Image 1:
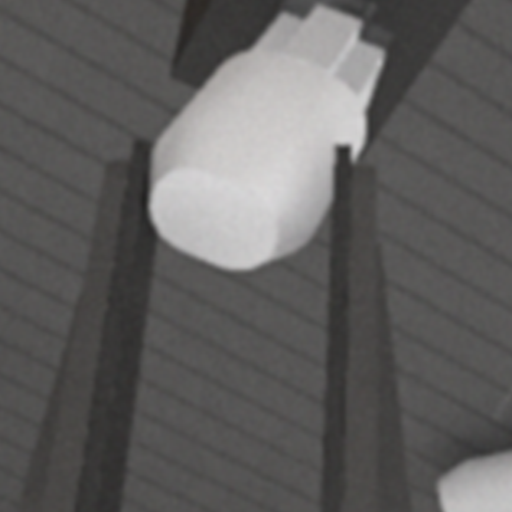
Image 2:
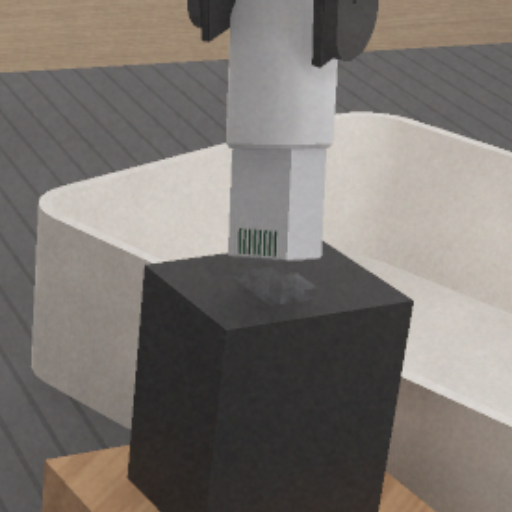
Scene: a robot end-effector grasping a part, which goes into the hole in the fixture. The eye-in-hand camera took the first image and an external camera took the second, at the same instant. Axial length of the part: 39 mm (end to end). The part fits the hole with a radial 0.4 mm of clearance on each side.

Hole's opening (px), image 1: (327, 35)
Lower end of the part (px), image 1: (325, 58)
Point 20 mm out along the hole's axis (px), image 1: (321, 147)
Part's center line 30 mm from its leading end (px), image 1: (243, 175)
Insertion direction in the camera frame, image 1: [0.08, -0.62, 0.78]
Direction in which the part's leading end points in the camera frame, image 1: [0.30, -0.41, 0.86]
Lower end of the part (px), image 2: (274, 257)
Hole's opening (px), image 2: (271, 285)
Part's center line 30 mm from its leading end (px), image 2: (283, 34)
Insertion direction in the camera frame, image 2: [0.00, 0.85, 0.53]
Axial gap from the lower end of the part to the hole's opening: 4.3 mm
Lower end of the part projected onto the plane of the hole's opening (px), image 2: (270, 285)
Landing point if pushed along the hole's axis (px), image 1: (327, 36)
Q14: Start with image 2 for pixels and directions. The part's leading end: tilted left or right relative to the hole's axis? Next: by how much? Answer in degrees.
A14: Right, 4 degrees
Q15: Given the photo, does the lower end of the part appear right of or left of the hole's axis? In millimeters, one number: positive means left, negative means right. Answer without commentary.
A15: +0.1
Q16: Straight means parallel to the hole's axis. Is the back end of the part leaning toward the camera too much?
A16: No
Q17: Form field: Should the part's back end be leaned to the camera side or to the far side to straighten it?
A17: The back end should be leaned 17° to the camera side.
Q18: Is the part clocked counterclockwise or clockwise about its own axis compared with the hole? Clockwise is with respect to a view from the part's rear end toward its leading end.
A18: Counterclockwise
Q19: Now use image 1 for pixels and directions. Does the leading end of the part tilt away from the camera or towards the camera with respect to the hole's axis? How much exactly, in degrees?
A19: Away, 12 degrees
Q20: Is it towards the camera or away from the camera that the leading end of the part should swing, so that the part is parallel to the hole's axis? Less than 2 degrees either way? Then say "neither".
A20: Towards
